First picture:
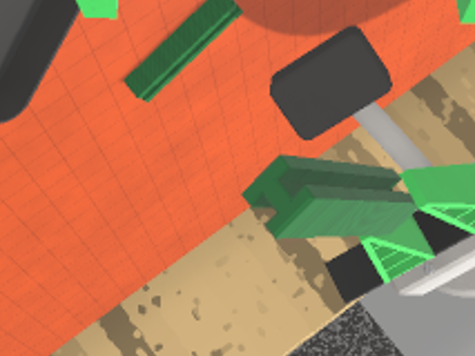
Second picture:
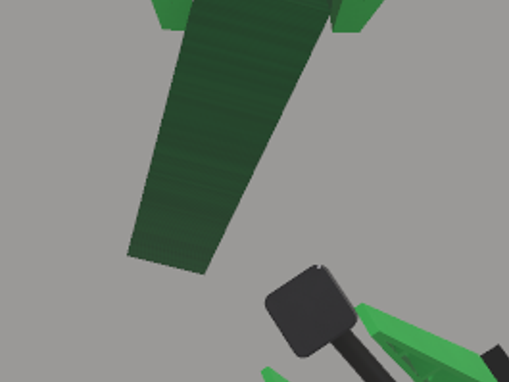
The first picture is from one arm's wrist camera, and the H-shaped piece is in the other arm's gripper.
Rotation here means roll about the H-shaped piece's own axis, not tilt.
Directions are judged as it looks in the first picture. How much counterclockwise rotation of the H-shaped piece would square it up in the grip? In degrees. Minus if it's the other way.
-11.9
